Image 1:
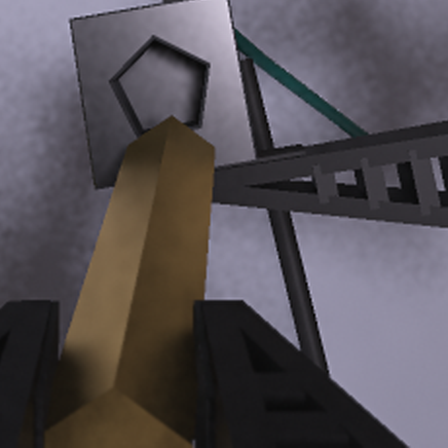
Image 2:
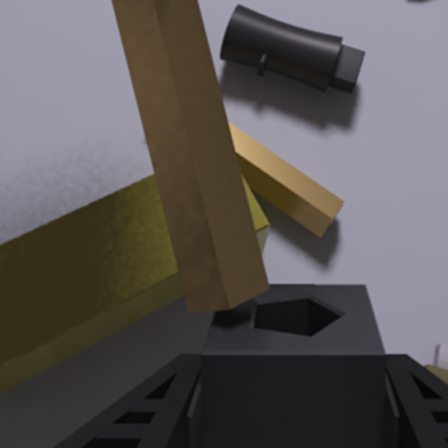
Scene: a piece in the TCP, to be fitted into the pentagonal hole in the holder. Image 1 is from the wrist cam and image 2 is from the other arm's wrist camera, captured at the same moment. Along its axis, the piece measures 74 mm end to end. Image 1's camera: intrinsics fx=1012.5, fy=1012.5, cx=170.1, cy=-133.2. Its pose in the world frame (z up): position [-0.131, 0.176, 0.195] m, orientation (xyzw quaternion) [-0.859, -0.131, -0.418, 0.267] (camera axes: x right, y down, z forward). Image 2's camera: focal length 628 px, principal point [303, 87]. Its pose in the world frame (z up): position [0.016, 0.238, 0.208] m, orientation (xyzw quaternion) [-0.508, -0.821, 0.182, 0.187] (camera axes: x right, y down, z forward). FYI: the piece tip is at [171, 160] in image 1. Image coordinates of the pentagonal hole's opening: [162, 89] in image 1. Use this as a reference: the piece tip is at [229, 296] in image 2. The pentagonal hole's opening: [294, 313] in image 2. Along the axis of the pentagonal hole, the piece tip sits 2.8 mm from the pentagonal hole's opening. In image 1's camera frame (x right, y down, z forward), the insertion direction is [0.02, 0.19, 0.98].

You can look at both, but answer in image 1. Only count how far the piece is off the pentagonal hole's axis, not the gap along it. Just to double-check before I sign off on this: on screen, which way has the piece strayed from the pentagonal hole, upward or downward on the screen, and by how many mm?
Downward, 11 mm
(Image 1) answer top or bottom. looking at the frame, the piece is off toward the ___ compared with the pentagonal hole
bottom
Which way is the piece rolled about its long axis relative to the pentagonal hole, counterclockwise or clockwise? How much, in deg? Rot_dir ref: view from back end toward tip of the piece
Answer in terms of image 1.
Clockwise, 10 degrees
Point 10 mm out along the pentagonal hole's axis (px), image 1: [160, 90]
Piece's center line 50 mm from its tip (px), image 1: [140, 323]
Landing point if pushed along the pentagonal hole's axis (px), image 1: [171, 158]
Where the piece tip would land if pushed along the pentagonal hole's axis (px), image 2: [229, 312]
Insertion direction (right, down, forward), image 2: [-0.01, 1.00, 0.08]
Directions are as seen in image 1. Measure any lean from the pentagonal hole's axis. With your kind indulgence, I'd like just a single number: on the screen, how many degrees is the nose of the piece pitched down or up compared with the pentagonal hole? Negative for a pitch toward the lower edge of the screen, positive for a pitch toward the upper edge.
+15°
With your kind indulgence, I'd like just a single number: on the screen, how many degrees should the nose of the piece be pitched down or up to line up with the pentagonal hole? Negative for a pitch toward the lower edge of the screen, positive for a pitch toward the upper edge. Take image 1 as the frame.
-15°
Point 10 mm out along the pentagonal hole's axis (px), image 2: [294, 257]
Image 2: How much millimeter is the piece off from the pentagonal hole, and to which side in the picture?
11 mm to the left
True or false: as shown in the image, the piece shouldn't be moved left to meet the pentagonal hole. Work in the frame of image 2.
True
